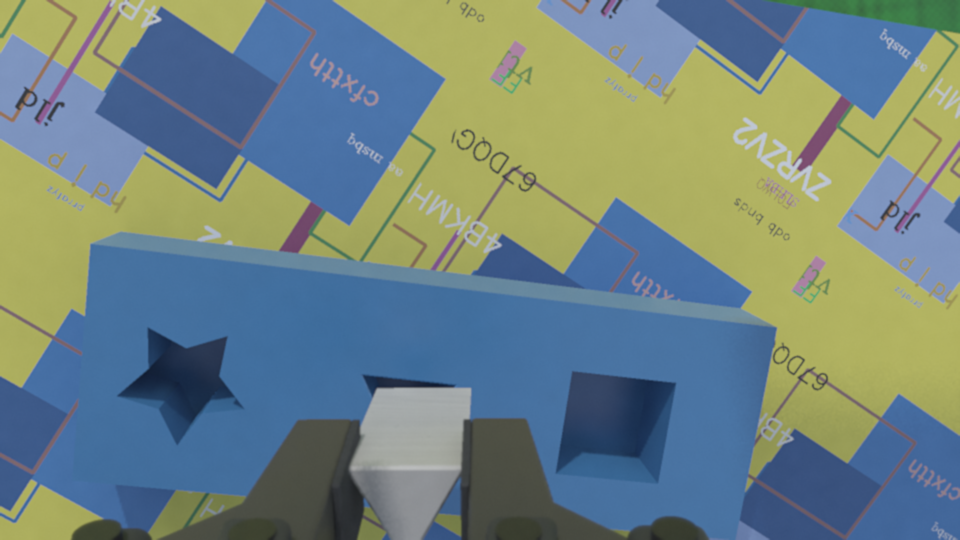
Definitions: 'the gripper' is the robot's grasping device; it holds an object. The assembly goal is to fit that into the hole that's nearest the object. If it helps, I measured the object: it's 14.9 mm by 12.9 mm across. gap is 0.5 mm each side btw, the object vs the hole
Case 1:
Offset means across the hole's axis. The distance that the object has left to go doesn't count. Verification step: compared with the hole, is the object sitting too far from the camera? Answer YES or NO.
NO
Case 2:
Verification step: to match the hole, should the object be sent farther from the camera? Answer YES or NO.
YES
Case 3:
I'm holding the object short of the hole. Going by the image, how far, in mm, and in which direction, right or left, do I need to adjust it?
3.0 mm, left
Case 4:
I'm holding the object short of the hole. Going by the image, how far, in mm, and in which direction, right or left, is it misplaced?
3.0 mm, right
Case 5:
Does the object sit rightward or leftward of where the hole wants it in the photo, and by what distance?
Rightward, 3.0 mm
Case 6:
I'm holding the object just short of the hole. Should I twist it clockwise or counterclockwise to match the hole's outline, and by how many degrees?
Clockwise, 8.5 degrees.
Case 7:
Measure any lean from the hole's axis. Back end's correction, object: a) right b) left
a
